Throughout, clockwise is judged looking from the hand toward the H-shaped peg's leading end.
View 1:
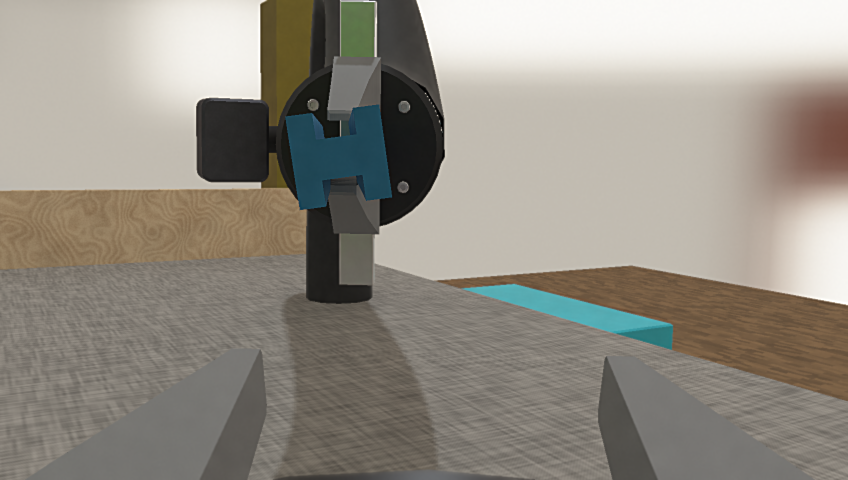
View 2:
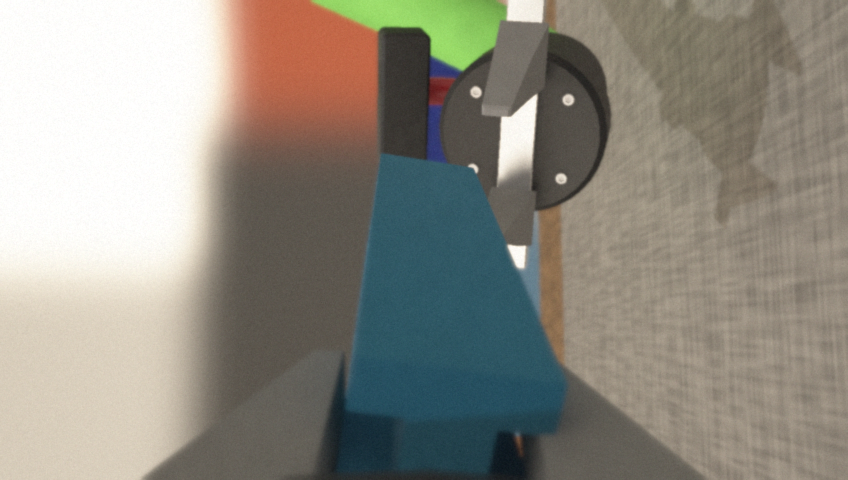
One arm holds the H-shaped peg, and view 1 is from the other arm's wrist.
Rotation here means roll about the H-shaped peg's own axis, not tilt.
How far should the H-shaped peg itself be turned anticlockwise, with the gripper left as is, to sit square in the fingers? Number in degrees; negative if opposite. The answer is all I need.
+8

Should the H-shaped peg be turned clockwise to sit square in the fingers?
no

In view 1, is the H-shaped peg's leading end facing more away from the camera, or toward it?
toward
